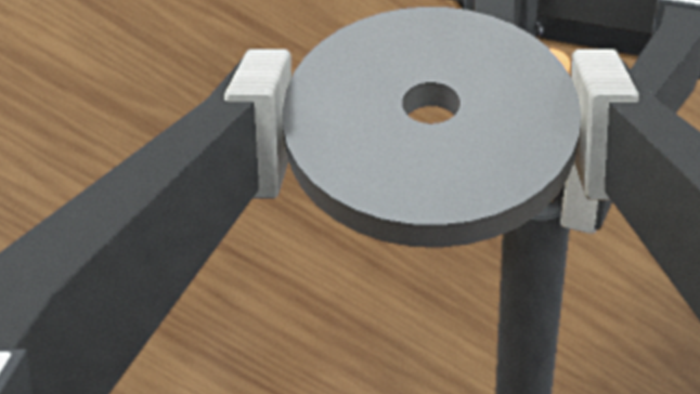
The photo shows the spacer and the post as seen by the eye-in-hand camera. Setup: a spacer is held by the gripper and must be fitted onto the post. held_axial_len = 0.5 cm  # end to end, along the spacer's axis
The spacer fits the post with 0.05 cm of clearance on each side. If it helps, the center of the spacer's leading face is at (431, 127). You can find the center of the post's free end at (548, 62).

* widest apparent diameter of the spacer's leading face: 291 px
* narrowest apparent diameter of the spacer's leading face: 216 px
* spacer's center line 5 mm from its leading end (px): (431, 103)
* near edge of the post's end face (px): (549, 77)
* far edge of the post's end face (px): (548, 48)
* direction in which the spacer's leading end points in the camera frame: [0.01, 0.79, 0.62]
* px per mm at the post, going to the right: 5.7
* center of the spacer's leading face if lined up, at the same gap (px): (552, 13)
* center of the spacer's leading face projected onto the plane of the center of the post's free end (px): (432, 178)
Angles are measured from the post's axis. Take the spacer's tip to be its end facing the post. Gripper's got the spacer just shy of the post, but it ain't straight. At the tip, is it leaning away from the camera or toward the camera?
Away
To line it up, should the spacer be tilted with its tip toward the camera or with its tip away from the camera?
Tilt it 1.5° with its tip toward the camera.
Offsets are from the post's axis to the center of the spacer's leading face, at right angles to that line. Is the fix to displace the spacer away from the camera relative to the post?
Yes
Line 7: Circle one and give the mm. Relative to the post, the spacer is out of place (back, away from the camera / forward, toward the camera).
Forward, toward the camera, 27.8 mm
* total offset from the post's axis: 33.3 mm
